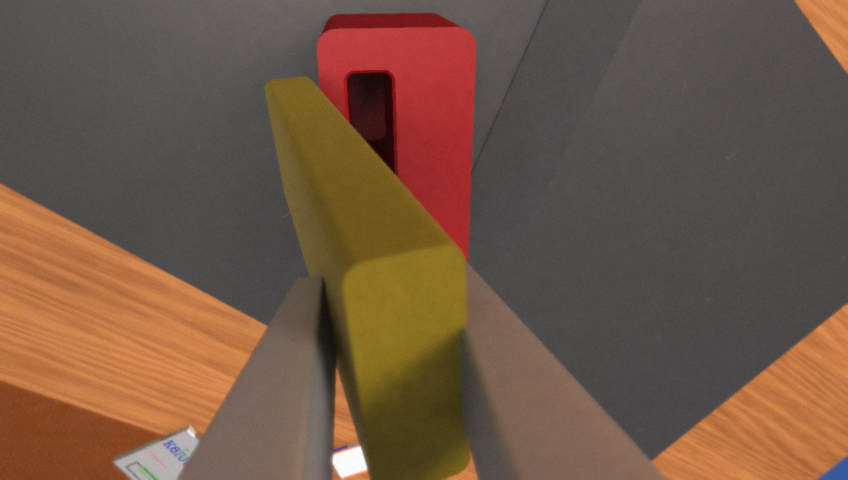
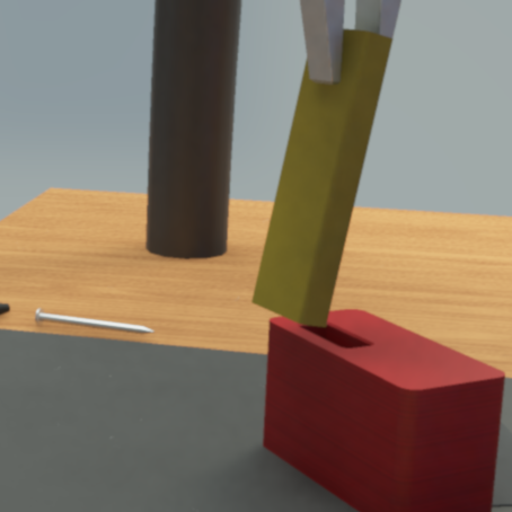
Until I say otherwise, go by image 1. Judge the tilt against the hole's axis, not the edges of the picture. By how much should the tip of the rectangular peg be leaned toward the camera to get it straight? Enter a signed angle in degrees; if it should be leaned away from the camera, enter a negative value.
2°
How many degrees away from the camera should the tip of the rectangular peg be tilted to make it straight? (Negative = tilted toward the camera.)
-2°
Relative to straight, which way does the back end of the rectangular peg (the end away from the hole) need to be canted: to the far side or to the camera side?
Far side
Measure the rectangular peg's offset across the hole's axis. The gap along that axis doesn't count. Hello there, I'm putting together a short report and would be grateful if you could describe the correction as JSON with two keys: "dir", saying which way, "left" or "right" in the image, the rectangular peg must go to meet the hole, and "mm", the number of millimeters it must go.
{"dir": "right", "mm": 23.6}
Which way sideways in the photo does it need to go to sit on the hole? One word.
right
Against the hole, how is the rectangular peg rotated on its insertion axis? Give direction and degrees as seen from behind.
Anticlockwise 3°
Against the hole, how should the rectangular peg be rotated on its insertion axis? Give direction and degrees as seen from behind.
Clockwise 3°
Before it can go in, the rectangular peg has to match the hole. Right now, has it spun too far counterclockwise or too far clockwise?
counterclockwise
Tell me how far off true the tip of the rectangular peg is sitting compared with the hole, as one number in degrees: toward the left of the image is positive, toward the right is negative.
12°
